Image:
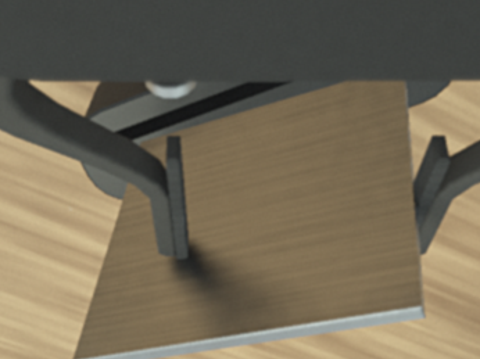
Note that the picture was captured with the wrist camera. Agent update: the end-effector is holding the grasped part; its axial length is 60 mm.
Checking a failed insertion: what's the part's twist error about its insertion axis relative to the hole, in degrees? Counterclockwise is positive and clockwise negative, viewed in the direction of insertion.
2°
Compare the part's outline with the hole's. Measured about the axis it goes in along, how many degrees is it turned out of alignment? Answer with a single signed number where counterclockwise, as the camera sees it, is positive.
+2 degrees
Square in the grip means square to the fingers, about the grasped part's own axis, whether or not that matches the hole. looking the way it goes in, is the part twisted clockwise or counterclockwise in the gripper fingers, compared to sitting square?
counterclockwise
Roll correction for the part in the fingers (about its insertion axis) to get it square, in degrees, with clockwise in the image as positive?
24°
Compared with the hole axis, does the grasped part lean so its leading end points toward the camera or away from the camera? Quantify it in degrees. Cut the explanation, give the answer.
Toward, 13°
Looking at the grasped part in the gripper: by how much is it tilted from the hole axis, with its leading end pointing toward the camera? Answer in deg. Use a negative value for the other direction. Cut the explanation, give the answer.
13
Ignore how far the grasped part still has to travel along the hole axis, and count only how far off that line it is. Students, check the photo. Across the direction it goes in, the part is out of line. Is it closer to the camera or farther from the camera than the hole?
Closer
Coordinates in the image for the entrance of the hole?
(233, 95)
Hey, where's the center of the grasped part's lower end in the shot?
(263, 111)
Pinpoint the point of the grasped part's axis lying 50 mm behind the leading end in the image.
(238, 293)
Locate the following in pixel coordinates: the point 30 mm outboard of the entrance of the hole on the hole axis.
(234, 153)
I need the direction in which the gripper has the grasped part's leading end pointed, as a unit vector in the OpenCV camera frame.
[0.13, -0.77, 0.63]
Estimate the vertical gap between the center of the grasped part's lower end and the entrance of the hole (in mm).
13.3 mm
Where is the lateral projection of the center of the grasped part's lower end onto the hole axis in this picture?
(233, 118)
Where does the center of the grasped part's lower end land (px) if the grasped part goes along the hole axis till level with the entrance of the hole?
(260, 88)
